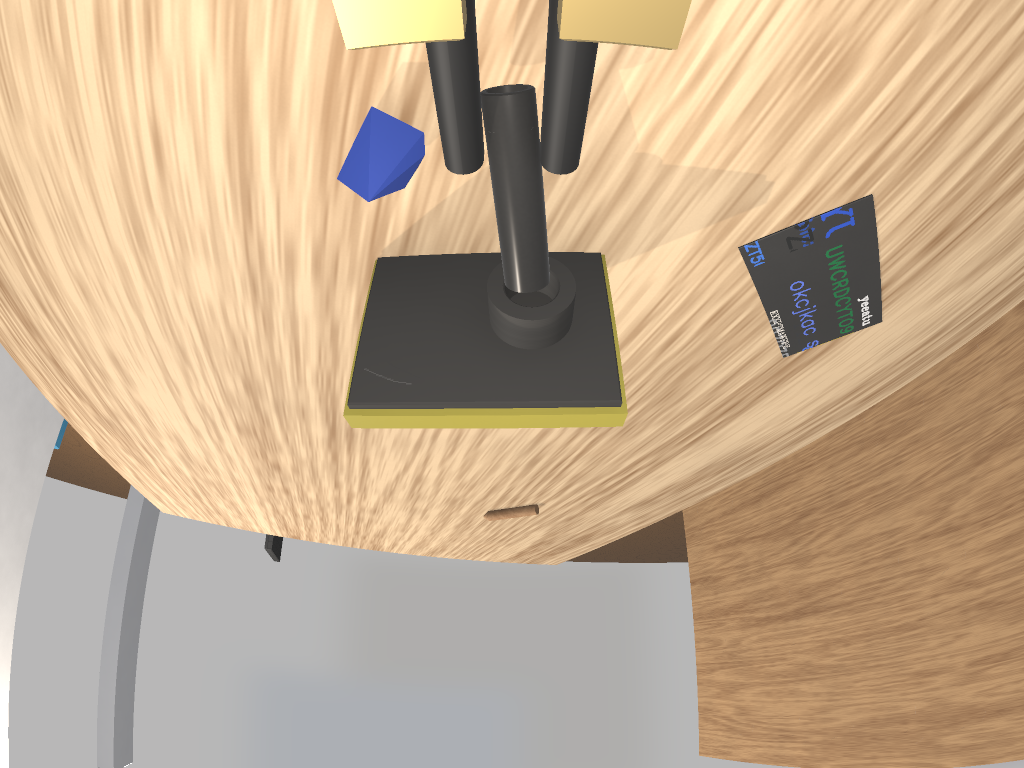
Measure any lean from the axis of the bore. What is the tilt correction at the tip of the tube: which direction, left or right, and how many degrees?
Left, 5°
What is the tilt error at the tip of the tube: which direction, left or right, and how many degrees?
Right, 5°
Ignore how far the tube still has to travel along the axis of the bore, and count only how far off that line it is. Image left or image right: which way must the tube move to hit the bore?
Image right
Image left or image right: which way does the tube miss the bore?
Image left
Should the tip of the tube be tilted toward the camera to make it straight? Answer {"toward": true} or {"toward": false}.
{"toward": false}
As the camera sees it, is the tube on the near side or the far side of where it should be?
the near side
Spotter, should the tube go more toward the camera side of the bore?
No
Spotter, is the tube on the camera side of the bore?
Yes
